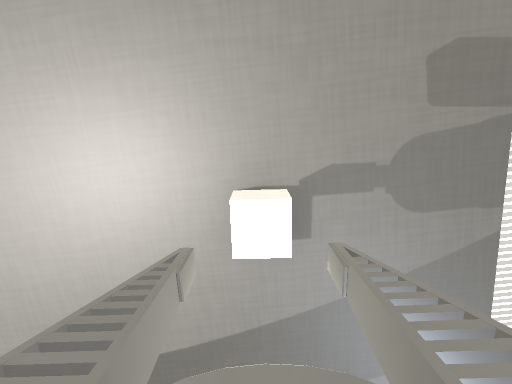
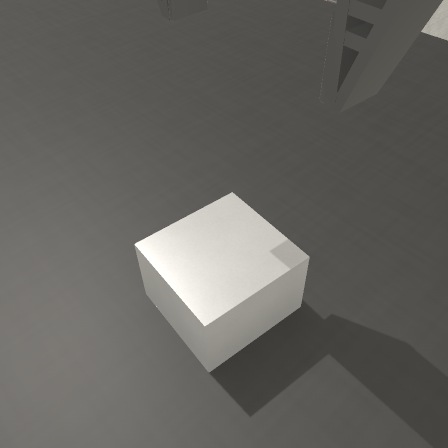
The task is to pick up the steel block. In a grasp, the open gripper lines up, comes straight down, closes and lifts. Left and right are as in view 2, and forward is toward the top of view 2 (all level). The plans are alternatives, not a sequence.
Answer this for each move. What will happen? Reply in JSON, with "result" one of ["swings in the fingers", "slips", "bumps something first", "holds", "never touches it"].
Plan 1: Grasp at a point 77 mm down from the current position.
{"result": "holds"}
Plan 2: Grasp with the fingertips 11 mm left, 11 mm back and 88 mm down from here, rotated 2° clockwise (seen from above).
{"result": "holds"}
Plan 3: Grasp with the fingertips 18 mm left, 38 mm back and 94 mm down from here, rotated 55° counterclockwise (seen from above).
{"result": "slips"}
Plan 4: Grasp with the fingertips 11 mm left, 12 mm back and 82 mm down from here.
{"result": "holds"}
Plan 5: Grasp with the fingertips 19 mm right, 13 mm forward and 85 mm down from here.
{"result": "never touches it"}
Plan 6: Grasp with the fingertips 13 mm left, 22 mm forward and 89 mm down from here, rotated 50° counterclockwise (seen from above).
{"result": "slips"}
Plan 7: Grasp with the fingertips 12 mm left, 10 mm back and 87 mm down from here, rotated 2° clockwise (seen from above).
{"result": "holds"}
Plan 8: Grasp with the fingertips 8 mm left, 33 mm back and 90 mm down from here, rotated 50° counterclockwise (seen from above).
{"result": "slips"}
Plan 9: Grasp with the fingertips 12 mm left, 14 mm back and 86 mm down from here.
{"result": "holds"}
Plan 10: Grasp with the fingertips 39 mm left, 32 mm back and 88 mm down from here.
{"result": "never touches it"}
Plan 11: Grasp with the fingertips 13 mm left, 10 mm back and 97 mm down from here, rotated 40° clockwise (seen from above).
{"result": "bumps something first"}
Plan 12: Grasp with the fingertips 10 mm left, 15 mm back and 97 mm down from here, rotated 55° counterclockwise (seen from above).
{"result": "bumps something first"}
